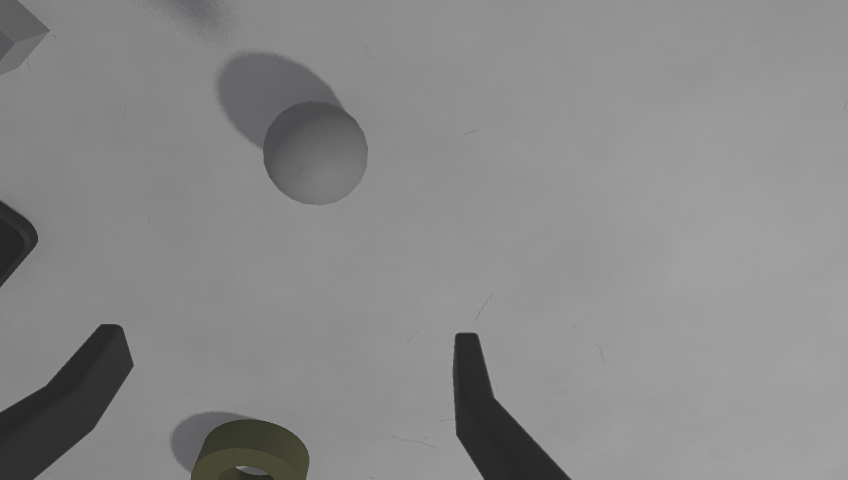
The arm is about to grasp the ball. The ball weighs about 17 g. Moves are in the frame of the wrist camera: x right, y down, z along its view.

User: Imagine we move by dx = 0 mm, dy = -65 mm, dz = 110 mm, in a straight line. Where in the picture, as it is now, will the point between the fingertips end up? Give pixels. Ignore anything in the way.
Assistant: (349, 154)

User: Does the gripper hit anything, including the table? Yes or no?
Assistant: Yes

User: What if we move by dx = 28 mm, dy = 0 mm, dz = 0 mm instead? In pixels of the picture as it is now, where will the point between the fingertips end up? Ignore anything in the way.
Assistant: (402, 350)

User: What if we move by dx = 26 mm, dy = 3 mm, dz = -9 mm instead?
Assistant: (391, 372)

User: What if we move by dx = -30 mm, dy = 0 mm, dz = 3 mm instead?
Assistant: (176, 348)

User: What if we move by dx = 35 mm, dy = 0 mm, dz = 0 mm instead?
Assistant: (432, 351)

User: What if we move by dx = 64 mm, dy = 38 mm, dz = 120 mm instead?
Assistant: (492, 383)

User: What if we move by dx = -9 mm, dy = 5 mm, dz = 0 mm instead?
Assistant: (254, 371)

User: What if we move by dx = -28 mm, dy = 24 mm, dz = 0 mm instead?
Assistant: (179, 448)

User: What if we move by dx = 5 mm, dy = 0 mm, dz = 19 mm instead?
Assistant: (325, 337)
